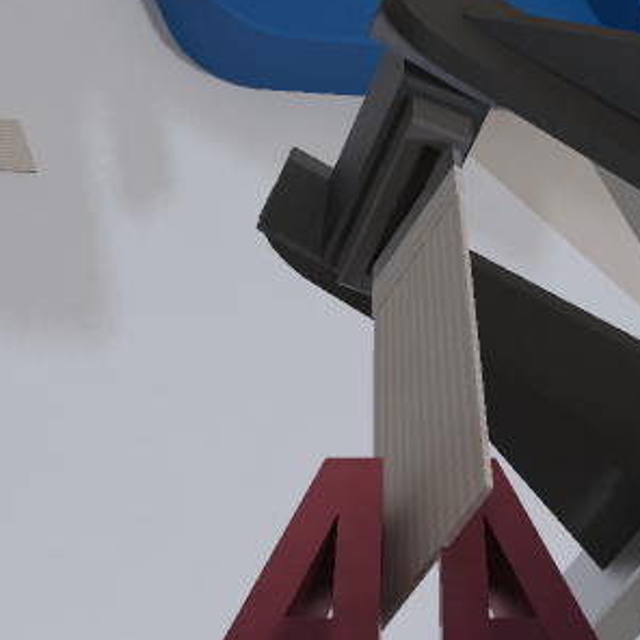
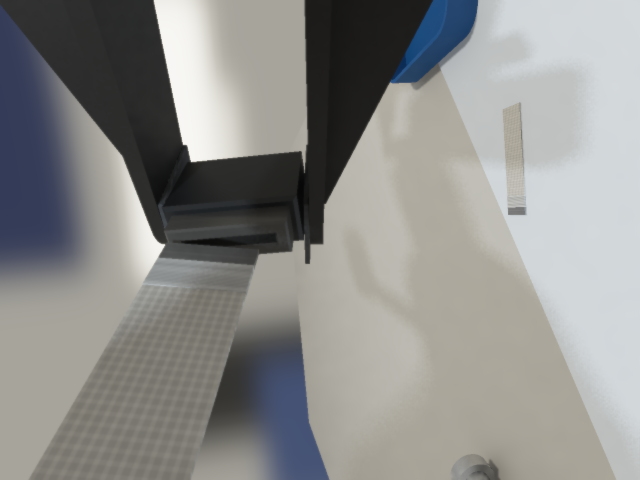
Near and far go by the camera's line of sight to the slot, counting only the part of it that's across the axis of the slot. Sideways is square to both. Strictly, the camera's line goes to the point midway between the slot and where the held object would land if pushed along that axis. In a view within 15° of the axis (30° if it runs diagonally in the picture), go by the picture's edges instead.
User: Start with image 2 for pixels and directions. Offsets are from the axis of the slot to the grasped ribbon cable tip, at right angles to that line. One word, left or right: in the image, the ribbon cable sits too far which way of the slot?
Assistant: left
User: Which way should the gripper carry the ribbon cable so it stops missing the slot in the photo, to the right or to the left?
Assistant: It should carry it to the right.
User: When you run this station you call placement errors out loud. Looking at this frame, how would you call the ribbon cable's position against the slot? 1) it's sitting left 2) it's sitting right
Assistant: 1
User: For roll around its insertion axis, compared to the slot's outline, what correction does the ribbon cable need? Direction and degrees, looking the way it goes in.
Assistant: Counterclockwise 9°
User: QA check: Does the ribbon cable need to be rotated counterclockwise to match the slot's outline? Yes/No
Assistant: Yes
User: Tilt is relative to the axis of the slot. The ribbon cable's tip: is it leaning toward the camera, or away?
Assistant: toward
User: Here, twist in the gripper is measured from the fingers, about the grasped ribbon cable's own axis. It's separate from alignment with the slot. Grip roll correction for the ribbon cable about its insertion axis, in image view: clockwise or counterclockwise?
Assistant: counterclockwise
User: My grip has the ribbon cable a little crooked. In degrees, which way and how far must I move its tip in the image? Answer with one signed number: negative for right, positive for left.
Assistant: 3°
